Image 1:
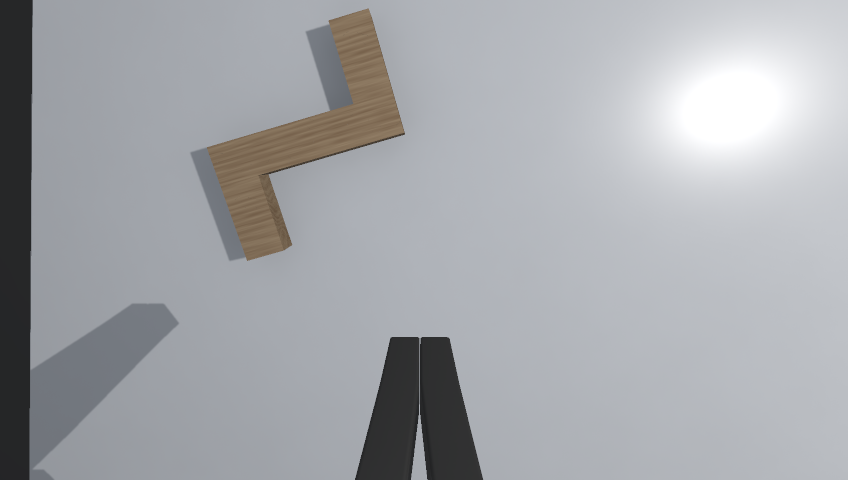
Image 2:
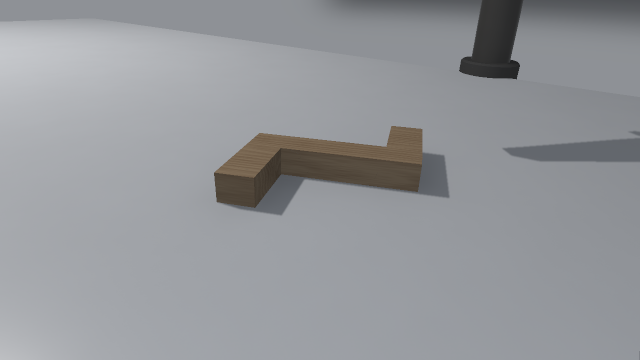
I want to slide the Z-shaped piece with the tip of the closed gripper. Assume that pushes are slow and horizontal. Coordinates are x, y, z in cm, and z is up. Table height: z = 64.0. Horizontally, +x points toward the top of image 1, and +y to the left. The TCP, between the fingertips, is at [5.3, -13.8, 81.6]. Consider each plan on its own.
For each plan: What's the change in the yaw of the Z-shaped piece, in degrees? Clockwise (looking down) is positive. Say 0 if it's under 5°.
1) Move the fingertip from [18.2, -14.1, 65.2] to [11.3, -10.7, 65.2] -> 21
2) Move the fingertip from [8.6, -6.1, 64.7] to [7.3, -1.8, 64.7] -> 19
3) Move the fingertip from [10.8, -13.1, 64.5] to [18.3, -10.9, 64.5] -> -37
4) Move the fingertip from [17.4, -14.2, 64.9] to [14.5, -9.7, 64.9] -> 0
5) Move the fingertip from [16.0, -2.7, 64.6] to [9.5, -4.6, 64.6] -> -36
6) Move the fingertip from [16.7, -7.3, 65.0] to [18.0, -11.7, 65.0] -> 14
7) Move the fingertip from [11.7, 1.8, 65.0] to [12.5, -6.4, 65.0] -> 0
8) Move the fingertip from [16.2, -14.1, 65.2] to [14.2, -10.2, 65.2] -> 0
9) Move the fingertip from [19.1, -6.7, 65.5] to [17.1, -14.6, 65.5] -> 38
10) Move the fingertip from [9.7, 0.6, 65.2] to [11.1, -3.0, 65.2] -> 0
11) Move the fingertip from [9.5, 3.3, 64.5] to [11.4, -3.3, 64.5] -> 0
